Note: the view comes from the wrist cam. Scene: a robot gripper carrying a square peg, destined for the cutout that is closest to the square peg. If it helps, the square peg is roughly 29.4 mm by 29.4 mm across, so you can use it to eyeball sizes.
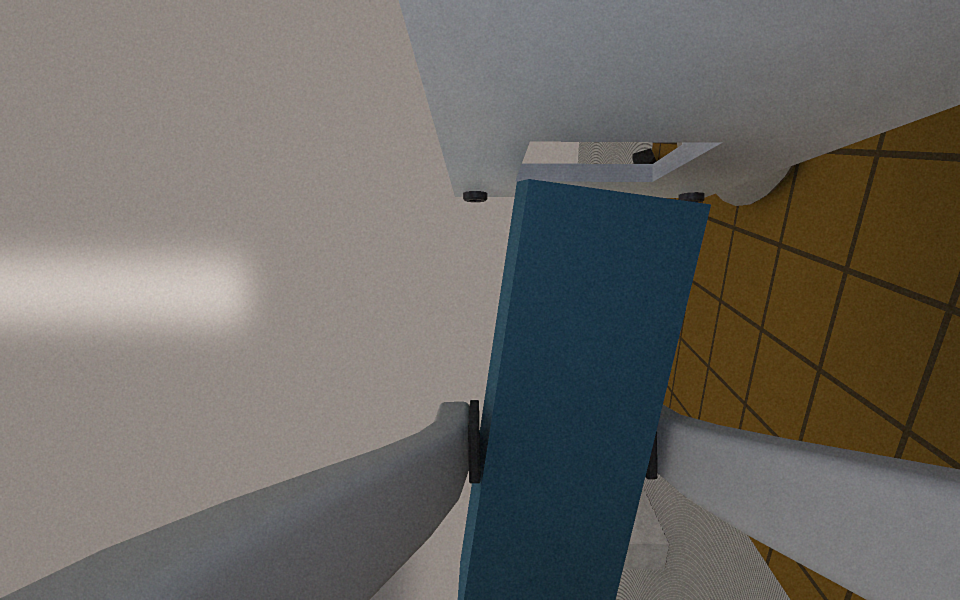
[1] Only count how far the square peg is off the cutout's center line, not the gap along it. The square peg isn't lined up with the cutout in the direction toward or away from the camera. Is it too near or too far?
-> Too near
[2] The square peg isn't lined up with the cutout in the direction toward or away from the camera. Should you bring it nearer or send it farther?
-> Farther
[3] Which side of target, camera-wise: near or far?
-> Near.
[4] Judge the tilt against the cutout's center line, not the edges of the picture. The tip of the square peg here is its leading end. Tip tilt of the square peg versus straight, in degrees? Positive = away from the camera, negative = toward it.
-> -9°
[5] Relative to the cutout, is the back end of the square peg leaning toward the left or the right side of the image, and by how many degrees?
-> Toward the left side, 10 degrees
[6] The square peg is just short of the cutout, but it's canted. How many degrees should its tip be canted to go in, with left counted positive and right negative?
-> +10°
